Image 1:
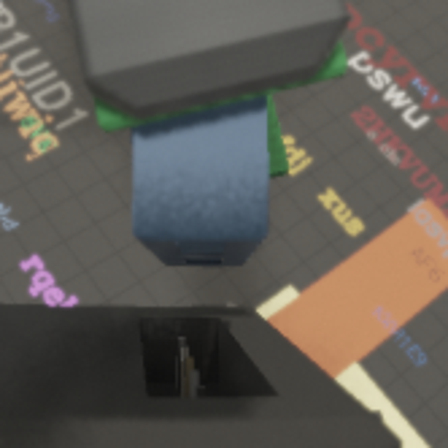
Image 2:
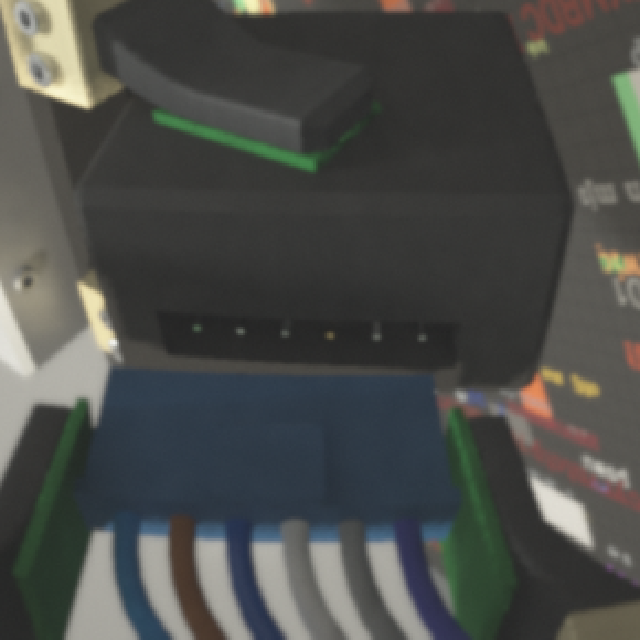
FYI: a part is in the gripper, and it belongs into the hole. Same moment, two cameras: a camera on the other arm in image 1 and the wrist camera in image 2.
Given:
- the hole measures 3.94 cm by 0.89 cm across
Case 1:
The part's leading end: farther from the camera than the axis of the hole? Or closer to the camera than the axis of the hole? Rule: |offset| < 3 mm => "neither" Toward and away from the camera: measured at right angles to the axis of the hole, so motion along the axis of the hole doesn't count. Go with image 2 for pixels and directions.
neither
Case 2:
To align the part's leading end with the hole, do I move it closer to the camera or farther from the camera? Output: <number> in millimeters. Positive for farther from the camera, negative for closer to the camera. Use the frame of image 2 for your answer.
-1
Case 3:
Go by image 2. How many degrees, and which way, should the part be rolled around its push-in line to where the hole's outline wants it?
5° counterclockwise.
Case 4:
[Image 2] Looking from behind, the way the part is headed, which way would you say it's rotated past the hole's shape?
Clockwise.
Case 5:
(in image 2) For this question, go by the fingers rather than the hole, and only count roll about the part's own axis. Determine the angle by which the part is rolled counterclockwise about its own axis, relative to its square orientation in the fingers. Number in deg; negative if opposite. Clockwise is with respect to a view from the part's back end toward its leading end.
0
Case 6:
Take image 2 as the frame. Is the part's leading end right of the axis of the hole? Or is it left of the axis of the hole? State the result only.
Left
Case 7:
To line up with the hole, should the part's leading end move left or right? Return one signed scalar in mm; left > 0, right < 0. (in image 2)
-3
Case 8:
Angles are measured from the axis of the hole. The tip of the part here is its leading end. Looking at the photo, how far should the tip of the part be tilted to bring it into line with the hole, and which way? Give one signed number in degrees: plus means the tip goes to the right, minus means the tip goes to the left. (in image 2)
7°
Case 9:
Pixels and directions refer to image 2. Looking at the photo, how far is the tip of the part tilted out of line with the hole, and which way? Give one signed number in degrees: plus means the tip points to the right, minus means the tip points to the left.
-7°
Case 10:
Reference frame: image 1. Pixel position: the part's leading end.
(202, 256)
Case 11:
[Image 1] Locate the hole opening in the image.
(191, 347)
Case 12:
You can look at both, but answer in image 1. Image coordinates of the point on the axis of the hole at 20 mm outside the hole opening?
(193, 121)
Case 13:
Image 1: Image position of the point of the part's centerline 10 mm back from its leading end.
(203, 139)
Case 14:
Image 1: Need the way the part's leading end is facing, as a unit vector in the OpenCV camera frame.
[-0.02, 0.96, -0.29]
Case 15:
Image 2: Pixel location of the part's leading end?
(270, 394)
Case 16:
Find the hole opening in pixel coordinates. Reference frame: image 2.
(306, 343)
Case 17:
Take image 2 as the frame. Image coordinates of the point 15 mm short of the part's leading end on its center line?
(267, 498)
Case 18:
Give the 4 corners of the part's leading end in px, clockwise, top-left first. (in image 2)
(109, 364), (432, 372), (421, 413), (118, 406)
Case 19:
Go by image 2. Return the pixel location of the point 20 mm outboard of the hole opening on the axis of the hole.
(286, 472)
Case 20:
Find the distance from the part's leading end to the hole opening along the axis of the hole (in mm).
8 mm
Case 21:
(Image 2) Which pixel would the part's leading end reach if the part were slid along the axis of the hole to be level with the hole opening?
(279, 344)
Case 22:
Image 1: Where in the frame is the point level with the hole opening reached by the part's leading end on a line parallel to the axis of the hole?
(201, 355)
